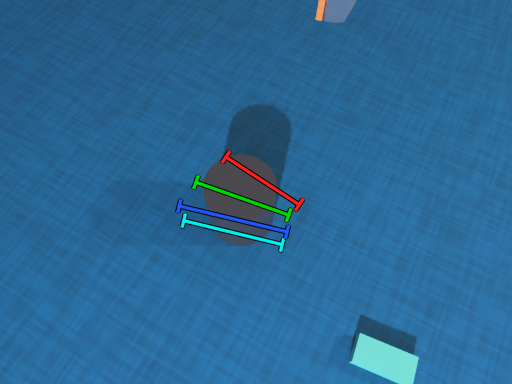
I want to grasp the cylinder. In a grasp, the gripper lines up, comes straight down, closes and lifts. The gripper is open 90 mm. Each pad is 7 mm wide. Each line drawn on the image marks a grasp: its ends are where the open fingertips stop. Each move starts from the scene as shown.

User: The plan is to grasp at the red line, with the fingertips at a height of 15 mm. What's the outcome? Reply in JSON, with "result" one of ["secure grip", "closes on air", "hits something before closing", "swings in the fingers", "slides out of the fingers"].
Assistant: {"result": "slides out of the fingers"}

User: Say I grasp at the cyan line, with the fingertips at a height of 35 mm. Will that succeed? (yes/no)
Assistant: no

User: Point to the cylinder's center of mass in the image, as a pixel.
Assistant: [240, 202]

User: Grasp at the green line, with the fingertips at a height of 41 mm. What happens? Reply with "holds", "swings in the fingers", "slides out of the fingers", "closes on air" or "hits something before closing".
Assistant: holds
